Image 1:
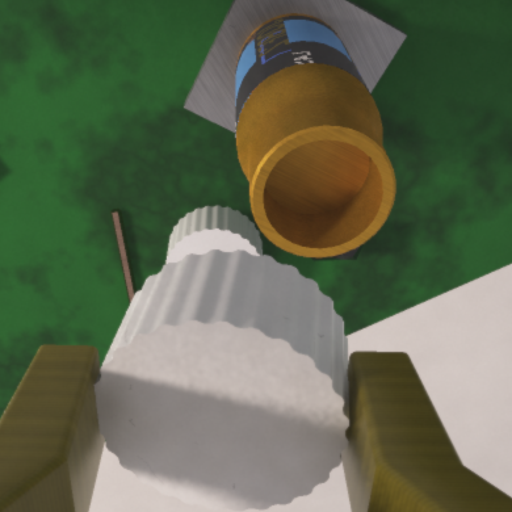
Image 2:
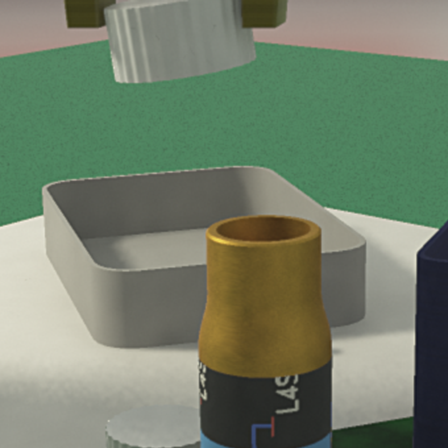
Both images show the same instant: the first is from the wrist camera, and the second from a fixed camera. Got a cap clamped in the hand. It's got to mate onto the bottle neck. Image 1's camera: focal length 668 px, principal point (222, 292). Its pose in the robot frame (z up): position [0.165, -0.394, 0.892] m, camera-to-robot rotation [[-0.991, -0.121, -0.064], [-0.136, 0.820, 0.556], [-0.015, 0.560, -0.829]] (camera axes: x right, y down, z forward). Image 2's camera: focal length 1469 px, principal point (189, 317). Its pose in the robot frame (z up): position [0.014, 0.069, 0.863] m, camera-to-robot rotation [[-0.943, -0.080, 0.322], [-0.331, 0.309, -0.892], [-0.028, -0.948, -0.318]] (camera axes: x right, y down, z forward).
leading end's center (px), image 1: (234, 346)
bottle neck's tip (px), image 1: (322, 196)
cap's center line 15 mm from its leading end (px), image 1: (222, 403)
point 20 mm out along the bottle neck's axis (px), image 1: (333, 239)
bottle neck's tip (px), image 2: (263, 228)
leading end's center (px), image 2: (185, 68)
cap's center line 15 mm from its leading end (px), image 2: (177, 15)
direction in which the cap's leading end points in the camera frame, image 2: [0.16, 0.95, 0.28]
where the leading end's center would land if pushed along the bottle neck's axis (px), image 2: (190, 232)
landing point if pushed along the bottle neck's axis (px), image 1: (234, 220)

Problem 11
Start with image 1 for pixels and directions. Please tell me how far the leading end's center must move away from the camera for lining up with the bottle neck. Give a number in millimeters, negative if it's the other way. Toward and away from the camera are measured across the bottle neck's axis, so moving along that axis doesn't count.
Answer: -3.2

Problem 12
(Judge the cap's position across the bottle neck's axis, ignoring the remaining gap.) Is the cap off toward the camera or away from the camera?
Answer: away from the camera

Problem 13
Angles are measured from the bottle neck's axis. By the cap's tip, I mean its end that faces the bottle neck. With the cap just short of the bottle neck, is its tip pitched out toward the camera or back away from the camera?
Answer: Back away from the camera

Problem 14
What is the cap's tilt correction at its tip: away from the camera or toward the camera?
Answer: The tip needs 2° toward the camera.

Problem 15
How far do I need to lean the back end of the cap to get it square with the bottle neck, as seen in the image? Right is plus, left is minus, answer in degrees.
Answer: 7°

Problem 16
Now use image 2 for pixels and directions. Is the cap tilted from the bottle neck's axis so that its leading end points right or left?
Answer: right

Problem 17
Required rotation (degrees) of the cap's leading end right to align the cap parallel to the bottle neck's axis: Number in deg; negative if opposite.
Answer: -7

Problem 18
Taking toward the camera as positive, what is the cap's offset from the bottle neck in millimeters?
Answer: 2.6 mm

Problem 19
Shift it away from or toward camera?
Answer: Away
